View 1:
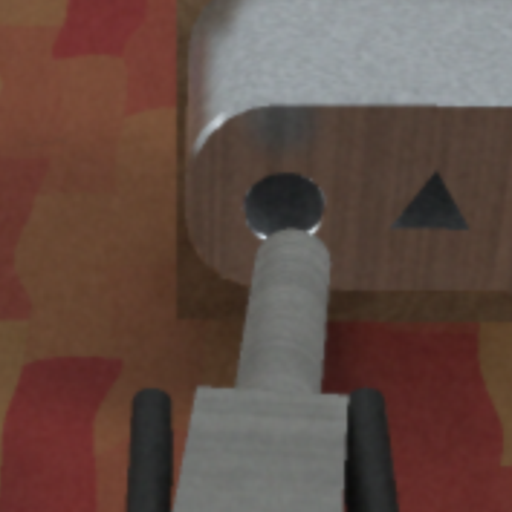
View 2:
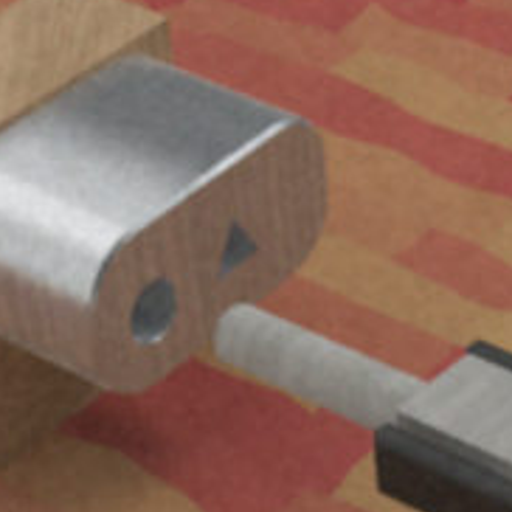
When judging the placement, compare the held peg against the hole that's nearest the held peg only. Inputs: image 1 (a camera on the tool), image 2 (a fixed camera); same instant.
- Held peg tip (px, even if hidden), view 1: (293, 258)
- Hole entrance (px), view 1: (284, 208)
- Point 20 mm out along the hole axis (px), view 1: (289, 292)
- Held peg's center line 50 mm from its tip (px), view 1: (266, 483)
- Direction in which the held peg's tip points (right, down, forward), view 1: [0.10, -0.54, 0.83]
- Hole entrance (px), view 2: (155, 310)
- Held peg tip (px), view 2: (232, 330)
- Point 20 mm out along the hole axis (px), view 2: (249, 354)
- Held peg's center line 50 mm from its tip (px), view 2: (467, 437)
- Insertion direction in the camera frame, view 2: [-0.82, -0.39, 0.42]
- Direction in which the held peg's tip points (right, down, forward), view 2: [-0.75, -0.35, 0.55]
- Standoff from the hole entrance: 16.4 mm
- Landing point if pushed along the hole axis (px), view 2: (154, 295)
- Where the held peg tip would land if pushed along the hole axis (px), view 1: (288, 190)

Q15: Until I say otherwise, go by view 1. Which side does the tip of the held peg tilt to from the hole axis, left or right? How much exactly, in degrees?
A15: Right, 5 deg

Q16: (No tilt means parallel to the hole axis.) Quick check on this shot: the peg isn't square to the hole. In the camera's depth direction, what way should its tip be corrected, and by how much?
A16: Toward the camera, 7°

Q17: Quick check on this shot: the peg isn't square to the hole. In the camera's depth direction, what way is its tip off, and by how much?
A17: Away from the camera, 7°

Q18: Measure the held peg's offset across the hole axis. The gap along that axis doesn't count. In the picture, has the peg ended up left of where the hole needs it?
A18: No

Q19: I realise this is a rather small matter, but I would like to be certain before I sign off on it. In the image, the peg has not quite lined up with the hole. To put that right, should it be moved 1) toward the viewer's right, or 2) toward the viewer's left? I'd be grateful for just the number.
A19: 2

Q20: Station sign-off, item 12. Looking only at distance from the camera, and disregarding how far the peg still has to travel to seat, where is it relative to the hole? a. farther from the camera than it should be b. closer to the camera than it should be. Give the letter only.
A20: b

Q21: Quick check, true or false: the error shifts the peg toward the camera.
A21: True

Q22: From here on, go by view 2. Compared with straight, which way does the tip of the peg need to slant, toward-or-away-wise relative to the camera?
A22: Toward the camera

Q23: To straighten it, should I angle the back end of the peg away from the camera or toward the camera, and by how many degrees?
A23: Away from the camera, 9 degrees
